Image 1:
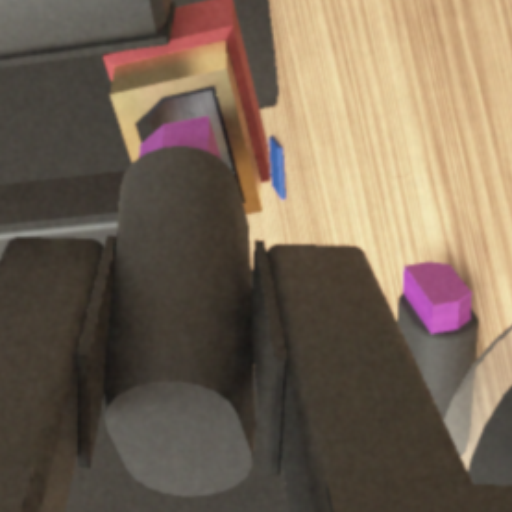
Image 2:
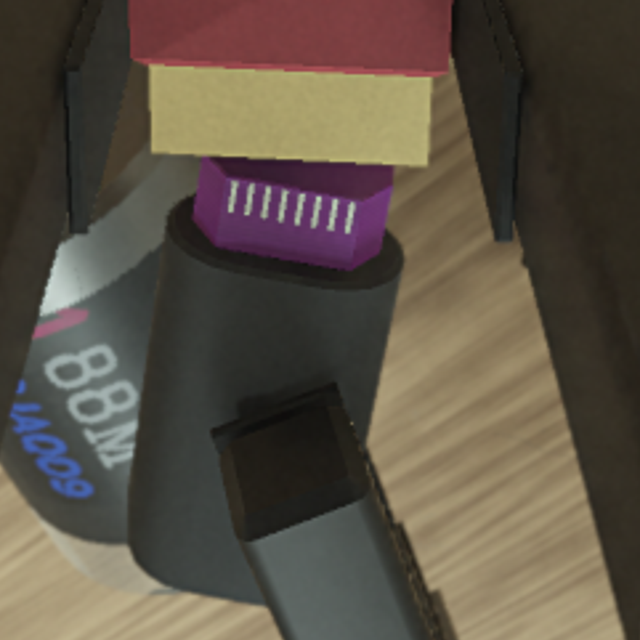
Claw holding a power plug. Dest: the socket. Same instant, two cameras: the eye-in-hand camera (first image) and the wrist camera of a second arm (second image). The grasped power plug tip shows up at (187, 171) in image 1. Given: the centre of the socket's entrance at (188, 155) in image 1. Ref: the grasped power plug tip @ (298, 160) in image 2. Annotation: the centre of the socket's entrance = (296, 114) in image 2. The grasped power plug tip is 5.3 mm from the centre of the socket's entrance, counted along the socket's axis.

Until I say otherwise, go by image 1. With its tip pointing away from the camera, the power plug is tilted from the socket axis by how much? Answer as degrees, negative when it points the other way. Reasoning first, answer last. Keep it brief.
If it were straight, the power plug would be seen about 32° from end-on
It's seen about 41° from end-on
Its rear end leans 41 - 32 = 9° further from the camera, so its tip points nearer to the camera
Answer: -9
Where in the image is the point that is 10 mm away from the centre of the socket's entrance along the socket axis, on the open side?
(188, 190)
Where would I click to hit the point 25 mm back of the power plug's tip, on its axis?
(184, 290)
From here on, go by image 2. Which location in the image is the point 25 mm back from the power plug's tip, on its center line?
(263, 364)
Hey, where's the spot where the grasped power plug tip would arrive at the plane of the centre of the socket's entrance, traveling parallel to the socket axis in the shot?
(299, 114)
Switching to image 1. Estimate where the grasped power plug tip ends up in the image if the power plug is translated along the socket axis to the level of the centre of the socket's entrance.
(188, 153)
